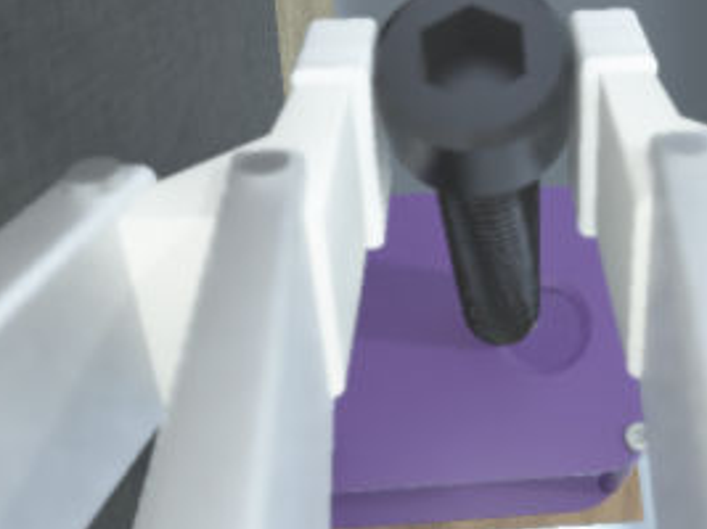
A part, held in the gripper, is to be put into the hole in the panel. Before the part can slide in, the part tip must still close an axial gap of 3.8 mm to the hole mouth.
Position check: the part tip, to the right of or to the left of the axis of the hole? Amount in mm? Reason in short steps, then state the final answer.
Tip at [502, 309], hole at [542, 323]
Gap along the axis ≈ 3.8 mm
Pushed straight in, it lands at [501, 315]
Its miss has a component of 40.7 px to the left
Scale that way ≈ 4.84 px/mm
Offset = 40.7 / 4.84 = 8.4 mm
Answer: Left, 8.4 mm
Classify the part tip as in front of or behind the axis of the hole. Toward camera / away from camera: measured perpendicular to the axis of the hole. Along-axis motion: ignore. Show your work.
Tip at [502, 309], hole at [542, 323]
Gap along the axis ≈ 3.8 mm
Pushed straight in, it lands at [501, 315]
Its miss has a component of 6.0 px away from the viewer
Scale that way ≈ 4.82 px/mm
Offset = 6.0 / 4.82 = 1.2 mm
Answer: Behind
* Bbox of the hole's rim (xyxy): [501, 284, 582, 365]
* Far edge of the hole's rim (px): [544, 284]
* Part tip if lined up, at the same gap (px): [542, 318]
